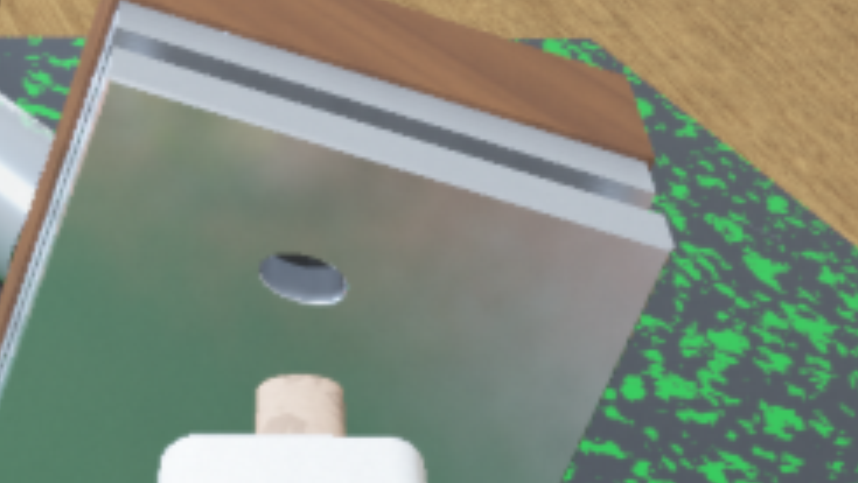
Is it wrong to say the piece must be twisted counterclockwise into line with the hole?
Yes

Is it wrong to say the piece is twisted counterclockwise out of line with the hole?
No

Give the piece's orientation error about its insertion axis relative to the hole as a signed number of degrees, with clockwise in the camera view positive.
-18°
